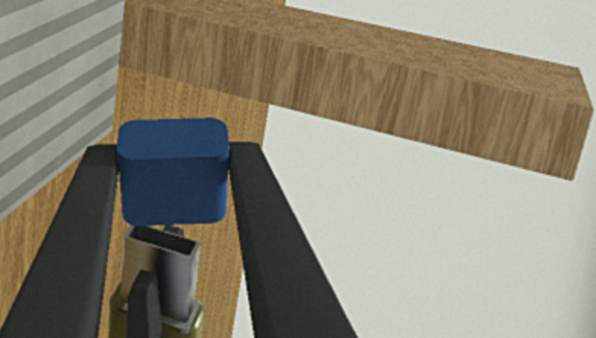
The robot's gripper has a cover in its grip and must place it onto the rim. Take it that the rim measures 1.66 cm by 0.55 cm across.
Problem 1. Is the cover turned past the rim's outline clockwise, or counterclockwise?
counterclockwise

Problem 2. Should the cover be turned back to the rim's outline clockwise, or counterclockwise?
clockwise

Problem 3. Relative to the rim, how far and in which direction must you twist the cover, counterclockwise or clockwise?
Twist it 22° clockwise.

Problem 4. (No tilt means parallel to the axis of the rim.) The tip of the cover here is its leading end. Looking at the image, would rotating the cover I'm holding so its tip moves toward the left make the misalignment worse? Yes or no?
No

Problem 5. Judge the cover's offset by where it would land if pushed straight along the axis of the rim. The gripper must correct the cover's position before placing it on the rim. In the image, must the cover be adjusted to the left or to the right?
To the left

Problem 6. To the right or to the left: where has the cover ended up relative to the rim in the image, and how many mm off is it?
To the right, 2 mm

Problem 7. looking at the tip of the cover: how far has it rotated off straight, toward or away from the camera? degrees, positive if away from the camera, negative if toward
+9°

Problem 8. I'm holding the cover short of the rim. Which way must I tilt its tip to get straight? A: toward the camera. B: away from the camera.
A

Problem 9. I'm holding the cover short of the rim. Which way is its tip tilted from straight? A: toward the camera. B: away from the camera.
B
